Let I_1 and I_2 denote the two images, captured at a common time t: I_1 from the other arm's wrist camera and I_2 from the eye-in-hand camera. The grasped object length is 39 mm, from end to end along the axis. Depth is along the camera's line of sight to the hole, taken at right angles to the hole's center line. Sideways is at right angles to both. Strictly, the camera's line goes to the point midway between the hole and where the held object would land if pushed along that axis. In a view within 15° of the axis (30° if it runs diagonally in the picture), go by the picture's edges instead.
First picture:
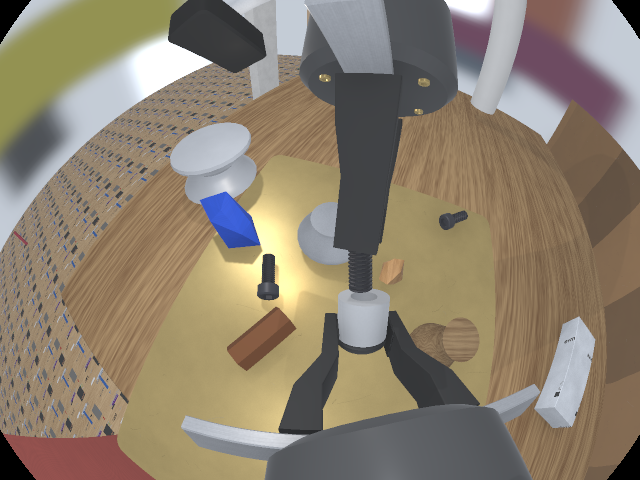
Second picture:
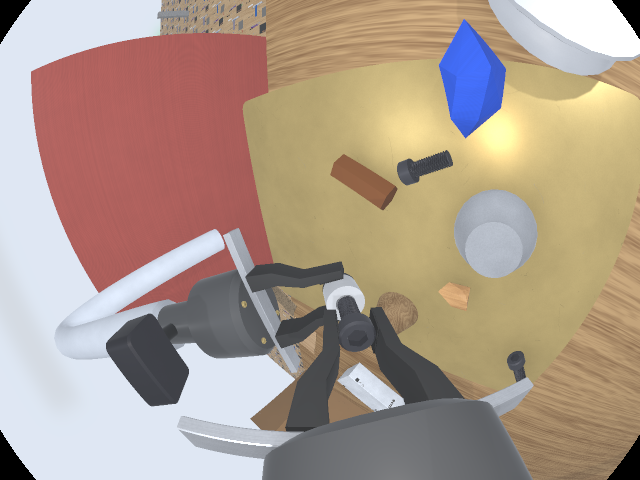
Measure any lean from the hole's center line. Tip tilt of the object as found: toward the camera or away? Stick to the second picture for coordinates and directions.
As found, the tip is tilted 3° away from the camera.
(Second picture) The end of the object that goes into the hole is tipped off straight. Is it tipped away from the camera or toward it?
away
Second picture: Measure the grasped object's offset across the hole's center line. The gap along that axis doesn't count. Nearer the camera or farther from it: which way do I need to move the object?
Farther from it.
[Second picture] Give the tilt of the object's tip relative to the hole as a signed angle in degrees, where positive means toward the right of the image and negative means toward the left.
+2°
